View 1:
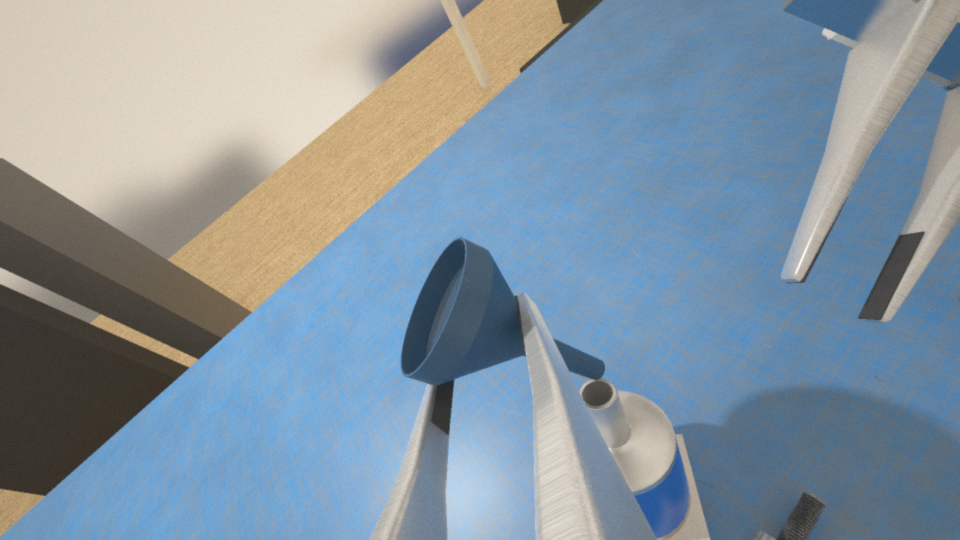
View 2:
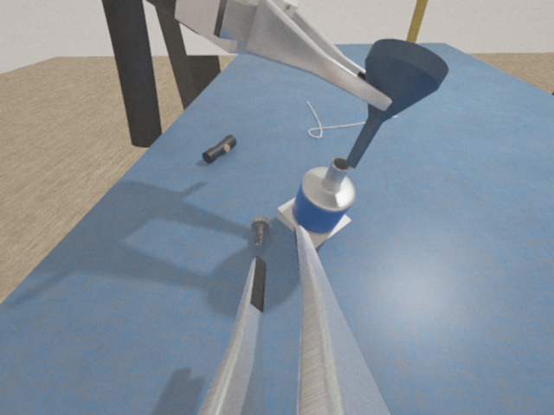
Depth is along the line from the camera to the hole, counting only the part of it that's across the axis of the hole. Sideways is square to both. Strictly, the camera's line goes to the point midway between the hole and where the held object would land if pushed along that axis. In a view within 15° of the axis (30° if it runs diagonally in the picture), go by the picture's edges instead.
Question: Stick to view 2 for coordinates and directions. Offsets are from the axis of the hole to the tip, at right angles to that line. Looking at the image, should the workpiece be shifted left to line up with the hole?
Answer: Yes
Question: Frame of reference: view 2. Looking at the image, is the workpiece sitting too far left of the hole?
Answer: No
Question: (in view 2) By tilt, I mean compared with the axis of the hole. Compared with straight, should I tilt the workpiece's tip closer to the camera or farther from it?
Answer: Farther from the camera.
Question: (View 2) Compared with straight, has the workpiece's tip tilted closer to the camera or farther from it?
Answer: Closer to the camera.
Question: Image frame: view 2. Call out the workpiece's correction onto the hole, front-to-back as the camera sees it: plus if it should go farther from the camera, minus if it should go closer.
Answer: +5 mm
